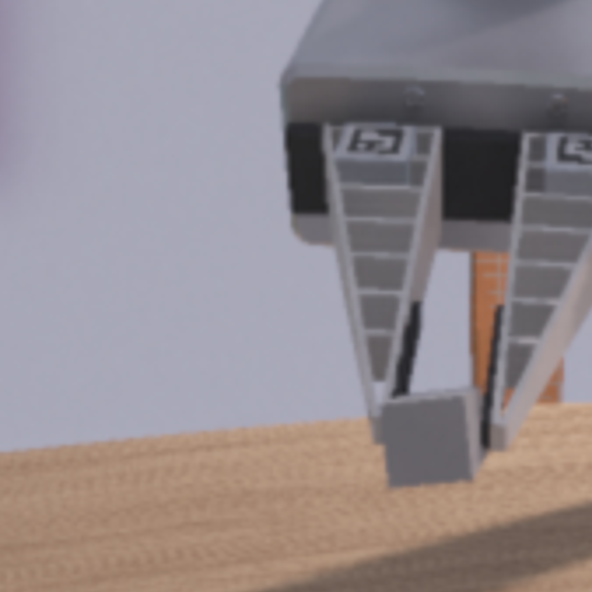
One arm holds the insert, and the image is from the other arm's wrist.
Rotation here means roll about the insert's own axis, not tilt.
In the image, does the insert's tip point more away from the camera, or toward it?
toward
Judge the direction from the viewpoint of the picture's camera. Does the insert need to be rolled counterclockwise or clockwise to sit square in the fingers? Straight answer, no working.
clockwise
